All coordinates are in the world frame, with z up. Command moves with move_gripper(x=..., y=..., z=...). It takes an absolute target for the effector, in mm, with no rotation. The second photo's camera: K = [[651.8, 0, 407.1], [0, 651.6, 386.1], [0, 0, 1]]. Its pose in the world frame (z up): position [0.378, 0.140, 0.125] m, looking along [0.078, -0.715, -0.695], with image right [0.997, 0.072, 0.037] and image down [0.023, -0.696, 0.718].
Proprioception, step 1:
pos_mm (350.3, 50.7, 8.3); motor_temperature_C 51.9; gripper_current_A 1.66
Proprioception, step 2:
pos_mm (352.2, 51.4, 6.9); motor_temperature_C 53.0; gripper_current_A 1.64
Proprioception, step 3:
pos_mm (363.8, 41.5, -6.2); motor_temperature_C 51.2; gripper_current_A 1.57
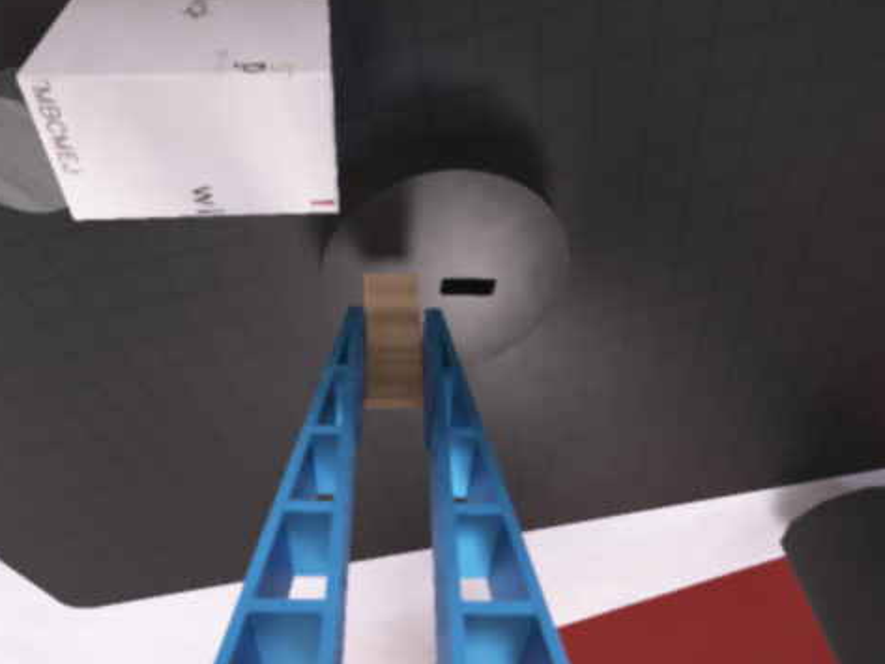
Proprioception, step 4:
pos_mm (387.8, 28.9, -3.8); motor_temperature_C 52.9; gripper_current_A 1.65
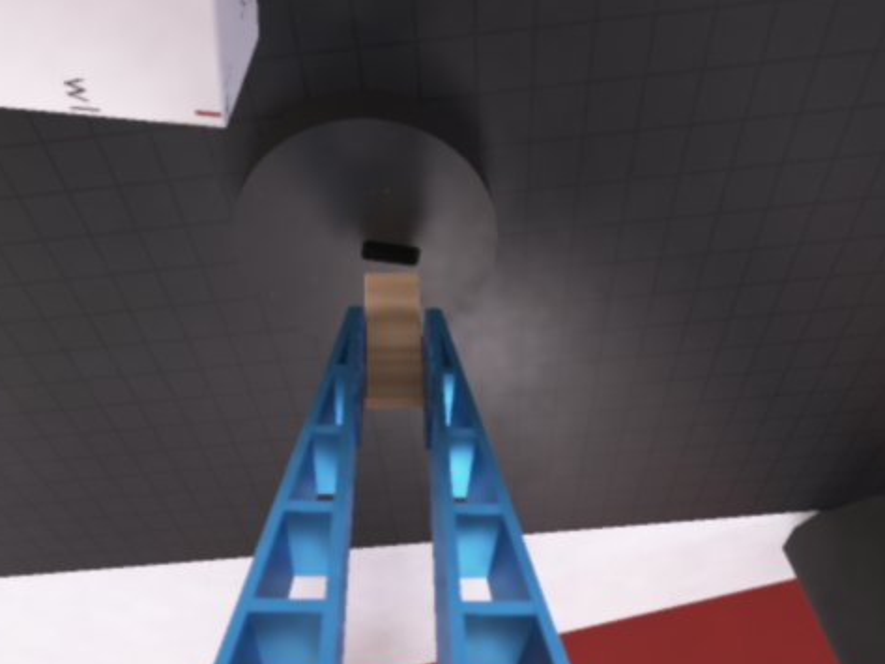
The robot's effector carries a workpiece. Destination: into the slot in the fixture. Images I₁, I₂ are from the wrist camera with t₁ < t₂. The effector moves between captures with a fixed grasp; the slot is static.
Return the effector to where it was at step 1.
move_gripper(x=350.3, y=50.7, z=8.3)
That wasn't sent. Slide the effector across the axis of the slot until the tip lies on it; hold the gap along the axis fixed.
move_gripper(x=387.5, y=31.8, z=-3.8)
